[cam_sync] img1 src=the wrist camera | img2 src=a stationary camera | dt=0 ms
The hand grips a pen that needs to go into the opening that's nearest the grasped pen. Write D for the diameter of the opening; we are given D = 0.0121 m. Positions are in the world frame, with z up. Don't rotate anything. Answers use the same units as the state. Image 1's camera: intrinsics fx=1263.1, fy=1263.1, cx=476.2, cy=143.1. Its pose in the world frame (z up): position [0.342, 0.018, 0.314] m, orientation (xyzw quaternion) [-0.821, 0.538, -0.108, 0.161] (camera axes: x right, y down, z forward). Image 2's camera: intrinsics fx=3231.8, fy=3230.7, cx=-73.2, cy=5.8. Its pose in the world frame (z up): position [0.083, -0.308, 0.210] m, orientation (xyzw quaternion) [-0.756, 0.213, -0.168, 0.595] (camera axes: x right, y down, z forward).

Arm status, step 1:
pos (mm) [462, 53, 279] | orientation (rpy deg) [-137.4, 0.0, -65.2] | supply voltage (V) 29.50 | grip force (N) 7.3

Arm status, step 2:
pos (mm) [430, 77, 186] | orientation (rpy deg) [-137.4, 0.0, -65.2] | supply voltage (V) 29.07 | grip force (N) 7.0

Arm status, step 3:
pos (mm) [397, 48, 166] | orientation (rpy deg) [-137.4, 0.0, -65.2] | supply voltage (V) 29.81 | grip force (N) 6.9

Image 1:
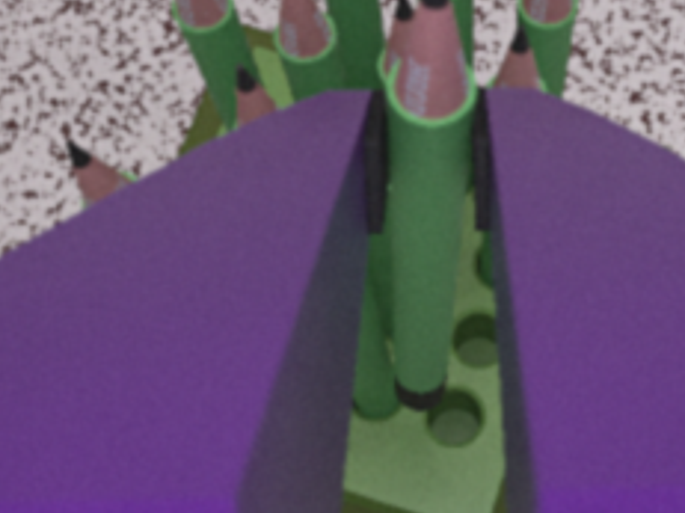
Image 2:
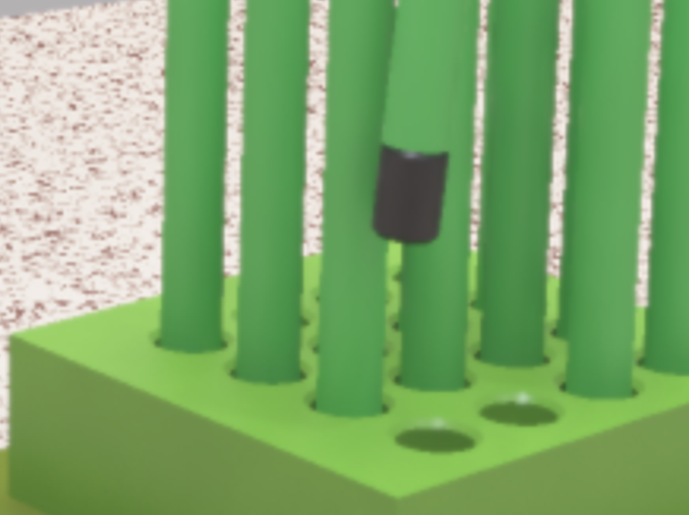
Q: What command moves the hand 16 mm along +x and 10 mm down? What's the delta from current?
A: [16, 0, -10]
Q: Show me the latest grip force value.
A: 6.9 N
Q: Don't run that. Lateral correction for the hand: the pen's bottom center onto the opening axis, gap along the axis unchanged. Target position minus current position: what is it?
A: [2, -6, 0]
